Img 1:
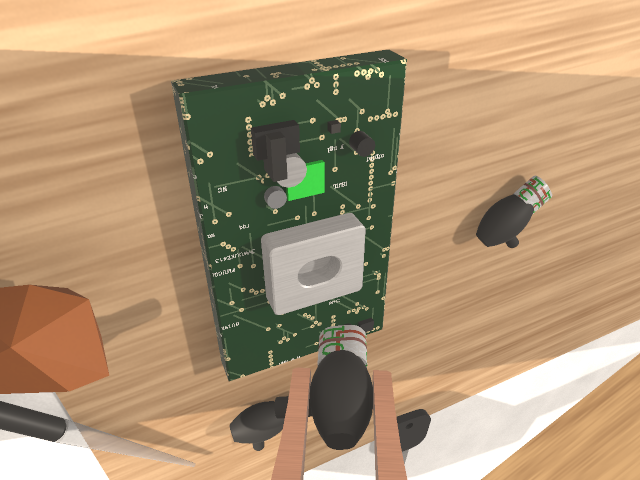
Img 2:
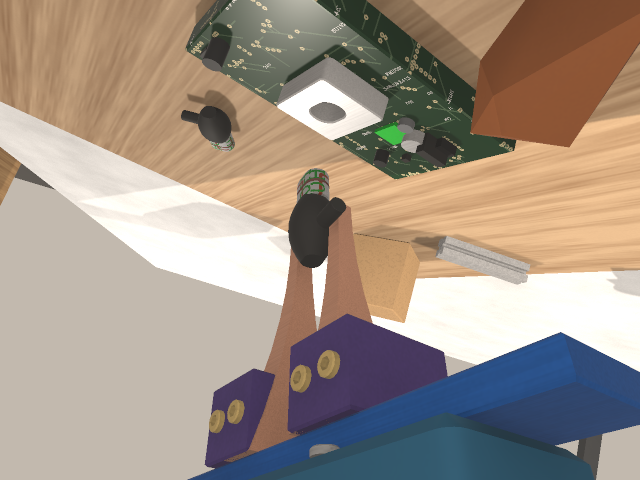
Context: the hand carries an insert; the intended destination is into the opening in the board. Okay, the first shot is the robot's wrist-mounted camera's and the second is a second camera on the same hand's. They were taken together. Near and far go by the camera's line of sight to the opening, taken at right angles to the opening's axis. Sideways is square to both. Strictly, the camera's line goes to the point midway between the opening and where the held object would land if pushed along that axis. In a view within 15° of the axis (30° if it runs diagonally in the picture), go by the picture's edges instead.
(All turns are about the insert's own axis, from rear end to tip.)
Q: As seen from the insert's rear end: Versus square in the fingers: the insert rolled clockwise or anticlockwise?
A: Anticlockwise
